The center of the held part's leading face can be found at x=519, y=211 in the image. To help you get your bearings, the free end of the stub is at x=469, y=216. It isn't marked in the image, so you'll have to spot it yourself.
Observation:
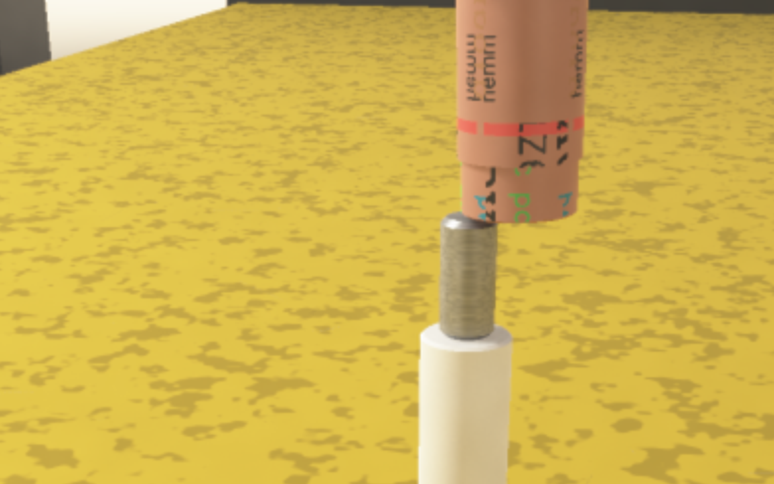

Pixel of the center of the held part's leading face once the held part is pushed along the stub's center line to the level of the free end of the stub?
x=518, y=218

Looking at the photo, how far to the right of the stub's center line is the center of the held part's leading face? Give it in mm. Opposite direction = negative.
8.6

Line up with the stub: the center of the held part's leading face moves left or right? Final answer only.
left

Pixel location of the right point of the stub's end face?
x=492, y=216

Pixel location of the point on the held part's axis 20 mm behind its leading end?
x=520, y=92
